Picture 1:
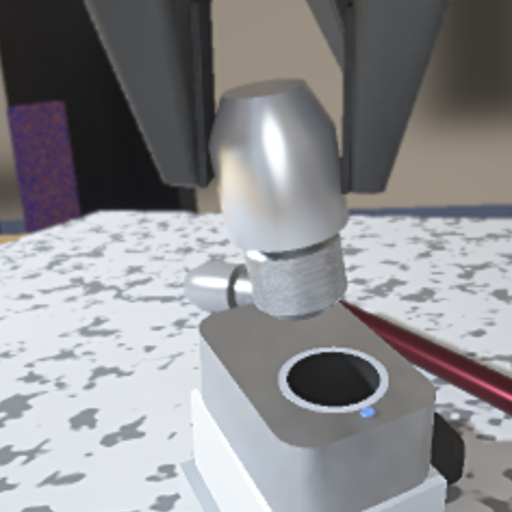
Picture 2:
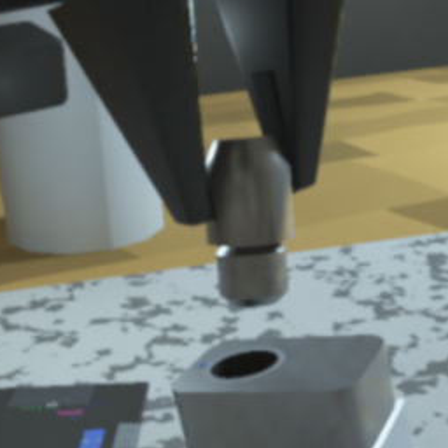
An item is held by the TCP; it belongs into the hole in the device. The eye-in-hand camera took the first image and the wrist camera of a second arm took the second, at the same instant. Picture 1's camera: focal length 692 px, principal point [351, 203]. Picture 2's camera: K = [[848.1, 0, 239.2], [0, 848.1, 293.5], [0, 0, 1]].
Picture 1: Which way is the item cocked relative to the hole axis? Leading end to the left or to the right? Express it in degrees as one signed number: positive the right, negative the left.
9
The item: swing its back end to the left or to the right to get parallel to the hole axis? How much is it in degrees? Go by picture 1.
9° right
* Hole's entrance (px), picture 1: [333, 377]
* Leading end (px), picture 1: [303, 303]
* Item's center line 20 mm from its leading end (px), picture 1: [282, 190]
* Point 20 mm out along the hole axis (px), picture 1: [336, 271]
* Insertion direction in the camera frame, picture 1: [-0.03, 0.93, 0.36]
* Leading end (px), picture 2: [254, 301]
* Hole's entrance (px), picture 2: [244, 364]
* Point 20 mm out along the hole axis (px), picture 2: [225, 280]
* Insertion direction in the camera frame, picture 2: [0.21, 0.93, 0.29]
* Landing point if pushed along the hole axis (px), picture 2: [266, 356]
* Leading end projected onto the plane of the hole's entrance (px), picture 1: [302, 372]
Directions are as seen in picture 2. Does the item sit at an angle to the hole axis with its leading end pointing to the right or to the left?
Left
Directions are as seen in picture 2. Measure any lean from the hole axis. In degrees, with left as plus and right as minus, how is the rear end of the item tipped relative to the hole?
-8°
